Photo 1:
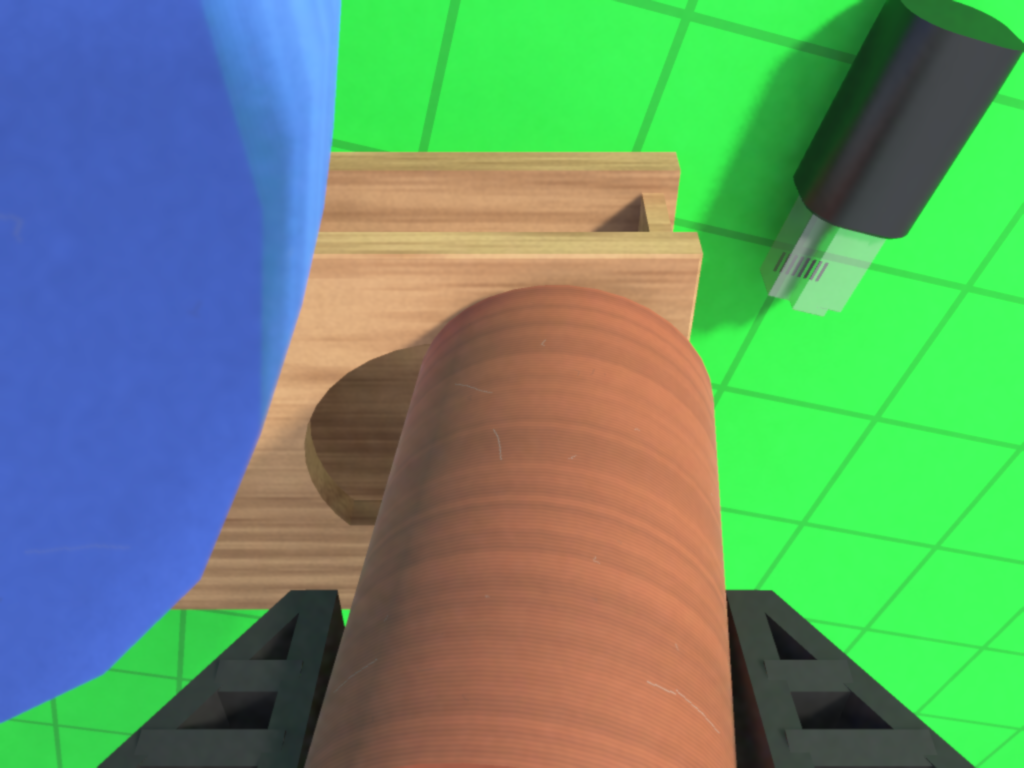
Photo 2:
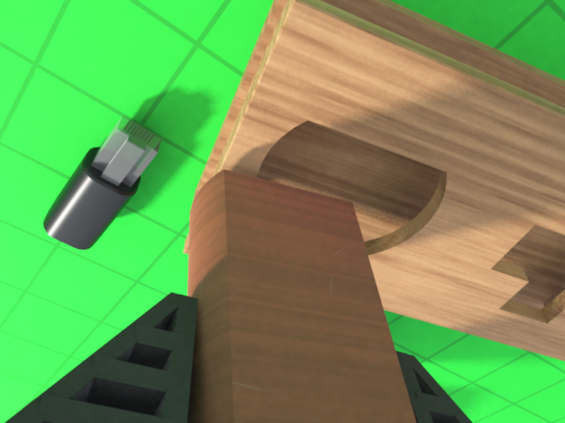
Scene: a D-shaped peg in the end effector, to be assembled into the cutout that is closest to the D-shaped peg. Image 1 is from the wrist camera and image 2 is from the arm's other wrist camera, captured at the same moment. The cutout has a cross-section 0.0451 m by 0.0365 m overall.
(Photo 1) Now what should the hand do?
Swing the D-shaped peg's rear end 7° right, pivoting on its leading end. Shift the D-shaped peg 14.4 mm left and 13.5 mm away from the camera. Then push it straight in.
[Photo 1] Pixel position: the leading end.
[563, 406]
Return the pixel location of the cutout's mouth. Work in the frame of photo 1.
[460, 462]
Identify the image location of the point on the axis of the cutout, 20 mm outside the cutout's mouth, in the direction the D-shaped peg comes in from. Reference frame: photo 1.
[454, 573]
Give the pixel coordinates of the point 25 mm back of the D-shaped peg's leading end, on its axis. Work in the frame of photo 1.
[546, 551]
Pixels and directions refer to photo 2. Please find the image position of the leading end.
[272, 219]
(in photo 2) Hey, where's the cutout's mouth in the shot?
[350, 192]
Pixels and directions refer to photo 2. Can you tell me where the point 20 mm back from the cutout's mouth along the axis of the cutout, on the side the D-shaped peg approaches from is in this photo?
[359, 252]
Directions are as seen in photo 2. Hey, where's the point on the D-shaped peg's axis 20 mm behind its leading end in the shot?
[280, 285]
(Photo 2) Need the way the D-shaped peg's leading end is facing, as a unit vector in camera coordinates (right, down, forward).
[-0.10, -0.69, 0.71]
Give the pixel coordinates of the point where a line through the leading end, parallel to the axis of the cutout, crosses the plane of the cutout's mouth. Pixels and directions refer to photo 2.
[272, 213]
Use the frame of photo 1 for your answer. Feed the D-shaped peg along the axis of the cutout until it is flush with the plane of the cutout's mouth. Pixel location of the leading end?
[562, 394]
